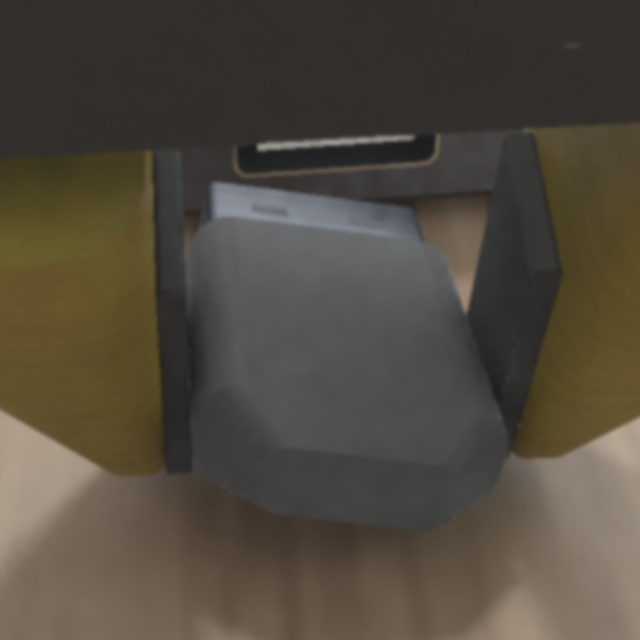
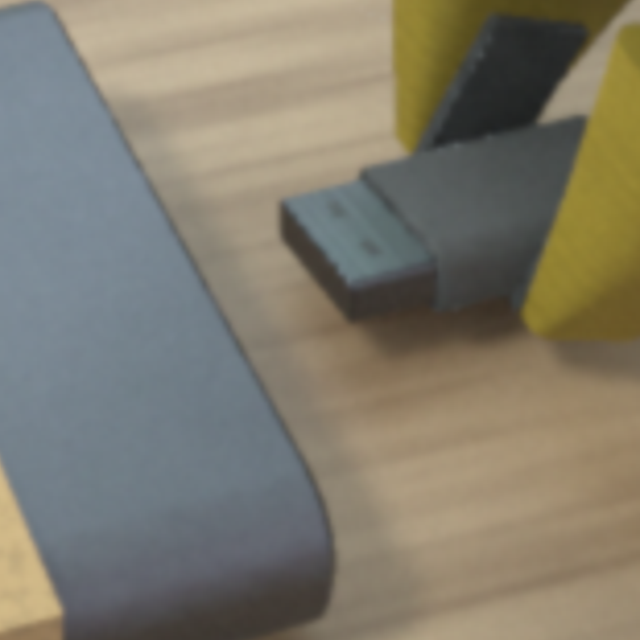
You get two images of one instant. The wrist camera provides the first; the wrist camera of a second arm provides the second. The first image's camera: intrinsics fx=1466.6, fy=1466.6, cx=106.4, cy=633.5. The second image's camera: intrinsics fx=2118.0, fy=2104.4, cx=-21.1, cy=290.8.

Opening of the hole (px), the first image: [336, 138]
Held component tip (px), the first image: [306, 223]
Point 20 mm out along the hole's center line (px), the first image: [354, 210]
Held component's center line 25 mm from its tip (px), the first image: [327, 336]
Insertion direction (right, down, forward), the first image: [0.02, -0.65, 0.76]
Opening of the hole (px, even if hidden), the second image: [153, 264]
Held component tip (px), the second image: [313, 260]
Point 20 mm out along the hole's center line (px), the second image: [295, 229]
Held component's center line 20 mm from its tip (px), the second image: [452, 224]
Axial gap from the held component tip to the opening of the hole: 20 mm
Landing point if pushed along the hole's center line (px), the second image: [168, 297]
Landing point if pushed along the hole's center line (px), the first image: [292, 150]

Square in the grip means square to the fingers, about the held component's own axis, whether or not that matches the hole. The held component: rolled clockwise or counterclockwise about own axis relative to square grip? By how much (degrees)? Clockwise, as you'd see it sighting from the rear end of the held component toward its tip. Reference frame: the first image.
Clockwise, 11 degrees

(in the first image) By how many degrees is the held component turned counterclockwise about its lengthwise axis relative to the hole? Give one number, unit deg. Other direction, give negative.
-12
